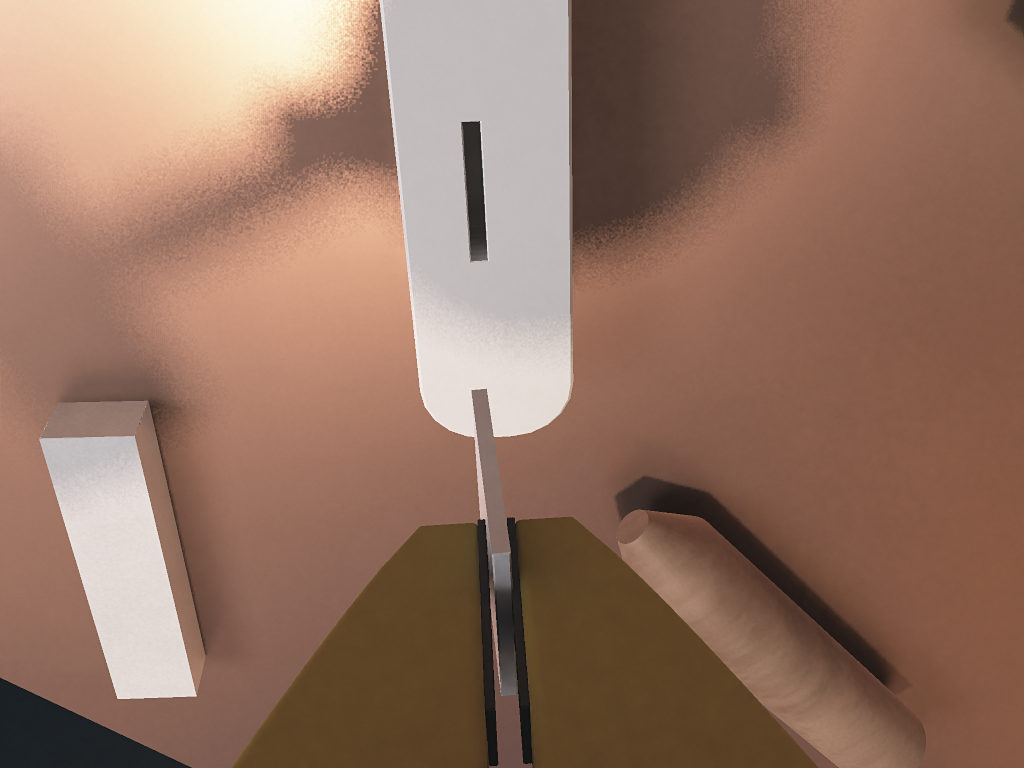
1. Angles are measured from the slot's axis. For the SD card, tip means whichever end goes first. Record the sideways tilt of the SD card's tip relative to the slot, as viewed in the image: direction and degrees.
Left, 3°
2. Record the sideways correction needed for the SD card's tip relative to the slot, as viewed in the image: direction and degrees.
Right, 3°
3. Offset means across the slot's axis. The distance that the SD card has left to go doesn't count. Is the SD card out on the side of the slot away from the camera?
Yes
